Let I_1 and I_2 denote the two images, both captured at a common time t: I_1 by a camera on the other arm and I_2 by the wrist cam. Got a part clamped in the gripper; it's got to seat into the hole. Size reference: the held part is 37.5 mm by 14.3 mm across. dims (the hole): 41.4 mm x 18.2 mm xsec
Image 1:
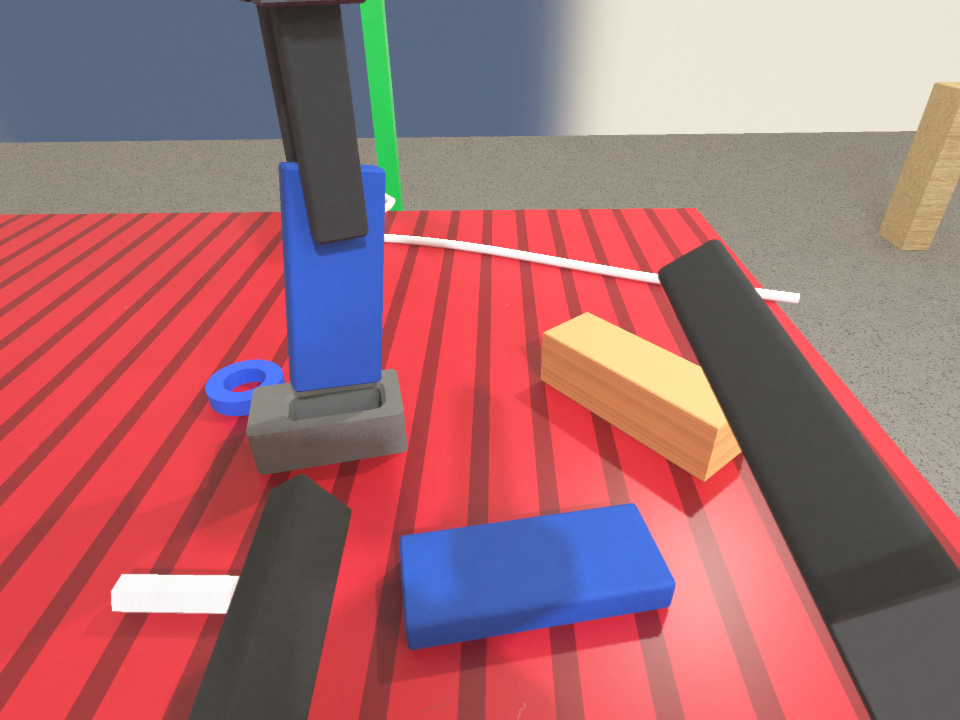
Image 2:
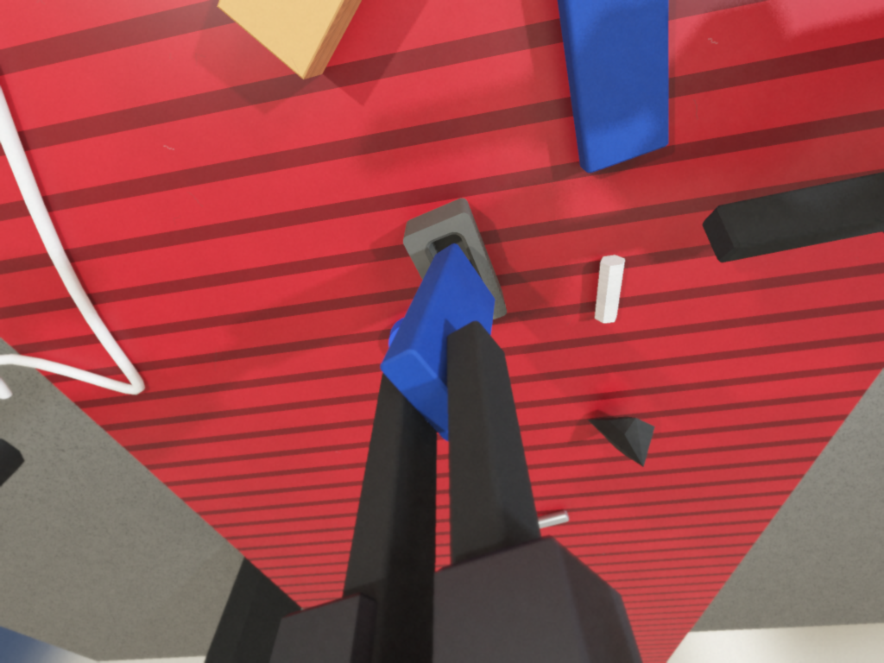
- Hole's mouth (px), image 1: (334, 400)
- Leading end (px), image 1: (336, 380)
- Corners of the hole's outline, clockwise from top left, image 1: (288, 394), (379, 382), (382, 405), (286, 419)
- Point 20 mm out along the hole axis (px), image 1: (327, 363)
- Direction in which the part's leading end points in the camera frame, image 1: [-0.09, 0.91, 0.41]
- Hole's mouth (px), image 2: (457, 272)
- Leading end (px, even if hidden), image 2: (465, 278)
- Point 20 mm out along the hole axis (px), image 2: (458, 292)
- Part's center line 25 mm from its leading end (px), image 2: (458, 302)
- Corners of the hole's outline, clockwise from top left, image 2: (425, 246), (458, 233), (485, 297), (455, 307)
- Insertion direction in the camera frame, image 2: [0.00, -0.61, 0.79]
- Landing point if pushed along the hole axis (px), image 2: (464, 265)
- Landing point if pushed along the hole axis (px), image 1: (340, 405)

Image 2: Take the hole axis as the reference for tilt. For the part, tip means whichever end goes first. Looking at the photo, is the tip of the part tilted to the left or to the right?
To the right.

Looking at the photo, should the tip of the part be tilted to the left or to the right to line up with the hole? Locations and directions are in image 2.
To the left.

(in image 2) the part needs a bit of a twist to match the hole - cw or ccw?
cw

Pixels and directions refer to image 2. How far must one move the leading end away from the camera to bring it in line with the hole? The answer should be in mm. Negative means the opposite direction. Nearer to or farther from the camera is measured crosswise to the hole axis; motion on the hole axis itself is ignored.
+3.8

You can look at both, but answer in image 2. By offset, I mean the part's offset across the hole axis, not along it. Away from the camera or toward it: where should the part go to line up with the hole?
Away from it

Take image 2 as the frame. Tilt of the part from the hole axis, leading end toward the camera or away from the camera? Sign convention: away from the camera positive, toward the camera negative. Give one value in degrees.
+5

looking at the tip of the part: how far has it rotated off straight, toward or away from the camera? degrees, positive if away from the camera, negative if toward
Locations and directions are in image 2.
+5°

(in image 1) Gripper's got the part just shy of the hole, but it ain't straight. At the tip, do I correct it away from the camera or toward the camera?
Away

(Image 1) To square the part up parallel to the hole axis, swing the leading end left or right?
Right

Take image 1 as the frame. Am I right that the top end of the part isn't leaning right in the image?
No
